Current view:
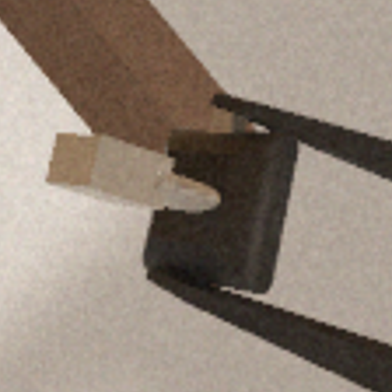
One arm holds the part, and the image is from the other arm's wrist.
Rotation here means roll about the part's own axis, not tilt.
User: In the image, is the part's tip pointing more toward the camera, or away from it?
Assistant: Toward
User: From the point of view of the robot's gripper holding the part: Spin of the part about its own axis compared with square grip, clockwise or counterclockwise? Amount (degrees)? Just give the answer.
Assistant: 11° clockwise
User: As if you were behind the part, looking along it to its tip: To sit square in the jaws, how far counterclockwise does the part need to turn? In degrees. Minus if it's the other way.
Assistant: 11
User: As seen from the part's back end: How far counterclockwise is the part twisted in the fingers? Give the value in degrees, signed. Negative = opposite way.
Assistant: -11
